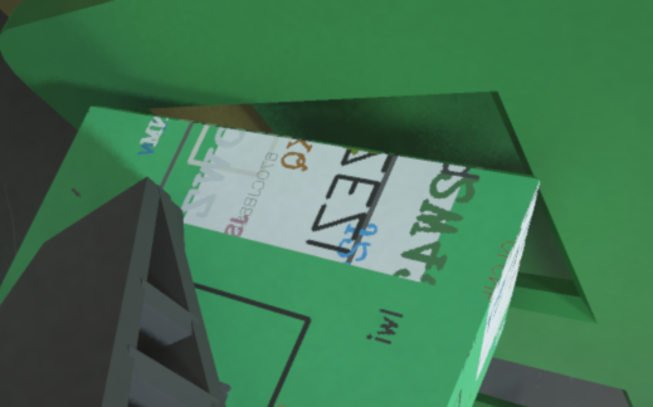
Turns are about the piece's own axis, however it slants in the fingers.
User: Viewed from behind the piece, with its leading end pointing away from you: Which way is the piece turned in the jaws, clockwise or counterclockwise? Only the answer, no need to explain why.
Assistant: clockwise

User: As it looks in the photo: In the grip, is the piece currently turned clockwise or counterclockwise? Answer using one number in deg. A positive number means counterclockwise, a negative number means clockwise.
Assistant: -19

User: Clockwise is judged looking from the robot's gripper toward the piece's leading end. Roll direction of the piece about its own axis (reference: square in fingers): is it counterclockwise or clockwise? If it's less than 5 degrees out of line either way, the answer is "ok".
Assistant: clockwise
